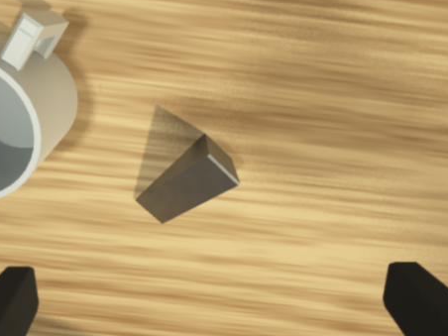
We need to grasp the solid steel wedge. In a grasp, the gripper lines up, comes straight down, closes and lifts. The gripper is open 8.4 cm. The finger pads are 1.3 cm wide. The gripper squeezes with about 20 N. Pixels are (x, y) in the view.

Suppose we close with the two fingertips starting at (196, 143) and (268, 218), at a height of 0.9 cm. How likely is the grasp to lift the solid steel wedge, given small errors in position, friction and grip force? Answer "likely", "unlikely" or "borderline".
borderline
